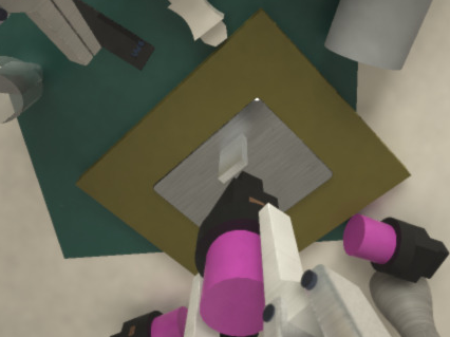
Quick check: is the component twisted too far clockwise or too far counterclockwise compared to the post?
counterclockwise
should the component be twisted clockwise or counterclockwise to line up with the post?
clockwise
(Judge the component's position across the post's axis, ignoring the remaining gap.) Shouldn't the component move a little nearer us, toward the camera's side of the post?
No
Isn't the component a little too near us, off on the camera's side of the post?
Yes
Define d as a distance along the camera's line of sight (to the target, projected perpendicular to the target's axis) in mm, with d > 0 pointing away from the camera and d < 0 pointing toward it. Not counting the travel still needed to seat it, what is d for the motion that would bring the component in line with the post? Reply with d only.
3.0
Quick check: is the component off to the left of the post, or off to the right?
It's off to the right.
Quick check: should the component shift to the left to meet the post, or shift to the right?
It should shift to the left.
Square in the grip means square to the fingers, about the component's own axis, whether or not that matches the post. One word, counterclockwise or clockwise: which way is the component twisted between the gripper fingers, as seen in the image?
counterclockwise
